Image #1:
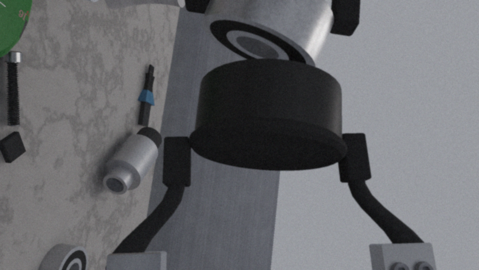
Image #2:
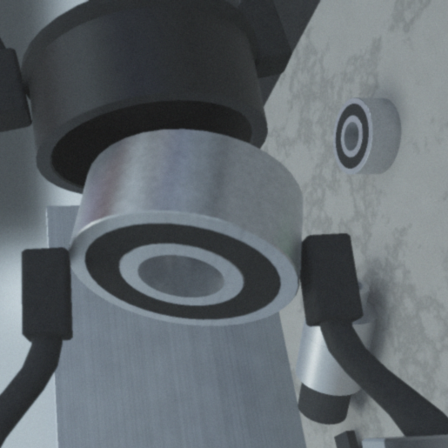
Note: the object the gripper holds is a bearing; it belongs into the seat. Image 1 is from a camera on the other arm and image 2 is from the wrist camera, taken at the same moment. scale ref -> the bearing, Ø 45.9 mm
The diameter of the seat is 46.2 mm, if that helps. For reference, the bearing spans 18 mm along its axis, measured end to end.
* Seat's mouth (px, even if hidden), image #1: (269, 94)
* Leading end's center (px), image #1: (257, 48)
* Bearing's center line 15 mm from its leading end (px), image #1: (272, 12)
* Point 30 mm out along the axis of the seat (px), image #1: (273, 27)
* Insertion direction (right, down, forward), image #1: [-0.08, 0.95, -0.30]
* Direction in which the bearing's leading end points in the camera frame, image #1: [-0.38, 0.92, -0.06]
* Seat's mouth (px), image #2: (152, 153)
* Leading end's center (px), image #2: (192, 202)
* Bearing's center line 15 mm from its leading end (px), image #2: (182, 263)
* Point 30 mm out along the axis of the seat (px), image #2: (171, 279)
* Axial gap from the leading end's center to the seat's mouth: 15.4 mm
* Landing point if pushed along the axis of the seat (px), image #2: (181, 137)
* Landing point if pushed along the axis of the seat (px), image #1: (254, 85)

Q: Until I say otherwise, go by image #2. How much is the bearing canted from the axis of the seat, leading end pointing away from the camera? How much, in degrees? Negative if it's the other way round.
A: 16

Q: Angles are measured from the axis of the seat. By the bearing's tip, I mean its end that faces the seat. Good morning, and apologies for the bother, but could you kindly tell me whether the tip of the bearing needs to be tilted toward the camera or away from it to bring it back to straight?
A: Toward

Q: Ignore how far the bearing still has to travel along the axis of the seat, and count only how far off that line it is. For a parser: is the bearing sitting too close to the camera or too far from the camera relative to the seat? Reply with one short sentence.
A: It is too close to the camera.

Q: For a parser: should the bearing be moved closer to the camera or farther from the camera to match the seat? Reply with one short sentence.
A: It should be moved farther from the camera.

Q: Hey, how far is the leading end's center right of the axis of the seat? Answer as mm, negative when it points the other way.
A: 7.1

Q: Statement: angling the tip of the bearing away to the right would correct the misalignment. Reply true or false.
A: false

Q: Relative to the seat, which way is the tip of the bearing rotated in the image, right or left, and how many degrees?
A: Right, 15 degrees

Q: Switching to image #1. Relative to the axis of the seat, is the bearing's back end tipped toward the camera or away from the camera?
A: Toward
